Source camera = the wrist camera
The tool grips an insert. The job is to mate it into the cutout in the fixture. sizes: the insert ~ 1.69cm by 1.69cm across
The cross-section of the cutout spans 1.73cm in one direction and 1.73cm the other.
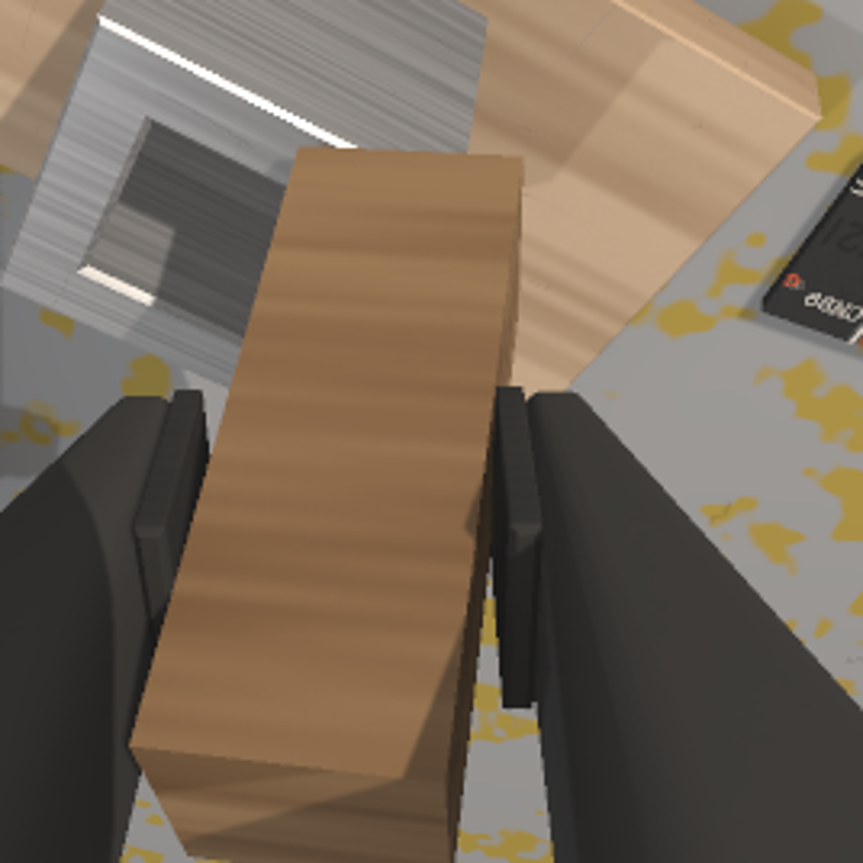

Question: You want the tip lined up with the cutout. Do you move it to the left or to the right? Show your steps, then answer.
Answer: Tip at [414, 234], cutout at [212, 248]
Gap along the axis ≈ 1.2 mm
Pushed straight in, it lands at [416, 225]
Its miss has a component of 190.4 px to the right
Scale that way ≈ 12.22 px/mm
Offset = 190.4 / 12.22 = 15.6 mm
=> left
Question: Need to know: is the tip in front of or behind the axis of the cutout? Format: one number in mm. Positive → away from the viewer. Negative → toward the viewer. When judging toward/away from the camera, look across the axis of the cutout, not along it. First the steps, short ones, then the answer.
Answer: Tip at [414, 234], cutout at [212, 248]
Gap along the axis ≈ 1.2 mm
Pushed straight in, it lands at [416, 225]
Its miss has a component of 78.8 px toward the viewer
Scale that way ≈ 9.48 px/mm
Offset = 78.8 / 9.48 = 8.3 mm
=> -8.3
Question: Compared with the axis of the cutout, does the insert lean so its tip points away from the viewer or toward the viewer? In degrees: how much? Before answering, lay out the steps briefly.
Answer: If it were straight, the insert would be seen about 38° from end-on
It's seen about 44° from end-on
Its back end leans 44 - 38 = 6° away from the viewer, so its tip points toward the viewer
=> toward, 6°
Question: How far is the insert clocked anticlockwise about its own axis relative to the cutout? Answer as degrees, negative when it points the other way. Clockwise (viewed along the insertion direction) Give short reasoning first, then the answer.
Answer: Across its tip, its midline runs from [310, 228] to [520, 240]
Matched to the cutout, that would run from [319, 189] to [505, 277]
So it's rolled about 30° anticlockwise
=> 30
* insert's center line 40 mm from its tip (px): [328, 687]
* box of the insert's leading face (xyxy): [298, 145, 523, 313]
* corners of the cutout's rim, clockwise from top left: [151, 125], [348, 224], [264, 353], [85, 270]
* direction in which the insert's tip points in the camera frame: [0.15, -0.80, 0.59]
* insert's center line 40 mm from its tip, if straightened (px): [334, 654]
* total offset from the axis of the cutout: 17.7 mm
